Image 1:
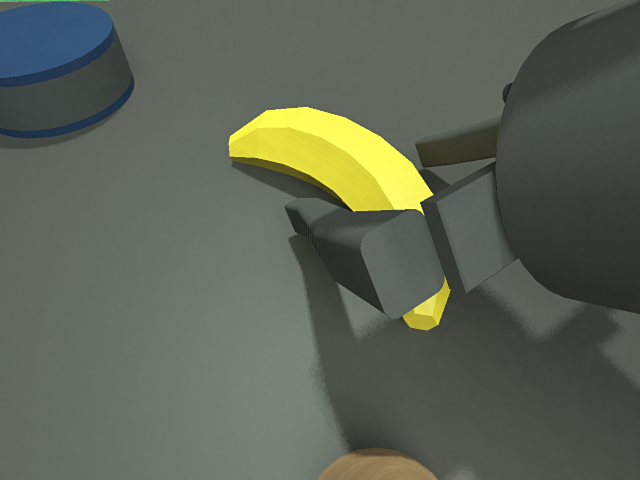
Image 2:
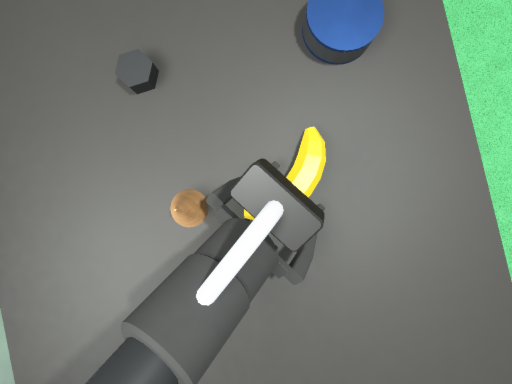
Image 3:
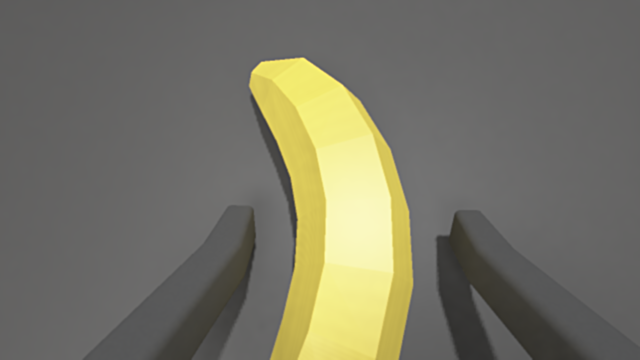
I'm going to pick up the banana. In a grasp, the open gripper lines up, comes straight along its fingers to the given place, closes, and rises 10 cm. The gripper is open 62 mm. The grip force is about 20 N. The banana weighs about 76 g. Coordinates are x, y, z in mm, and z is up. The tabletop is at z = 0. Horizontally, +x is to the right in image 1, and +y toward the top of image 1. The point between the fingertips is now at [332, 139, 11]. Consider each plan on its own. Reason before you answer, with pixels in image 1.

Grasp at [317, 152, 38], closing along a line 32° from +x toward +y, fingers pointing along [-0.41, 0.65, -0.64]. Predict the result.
Open fingertips: [264, 138] and [390, 89]
Their height above the table: 38 mm
Way in: clear.
Between the pads: nothing. They close 4 mm to the side of it.
Answer: The fingers miss it, and close on air.

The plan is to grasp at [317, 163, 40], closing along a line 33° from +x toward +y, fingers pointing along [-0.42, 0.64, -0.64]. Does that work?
Open fingertips: [267, 117] and [388, 70]
Their height above the table: 40 mm
Way in: clear.
Between the pads: nothing. They close 7 mm to the side of it.
Answer: No.
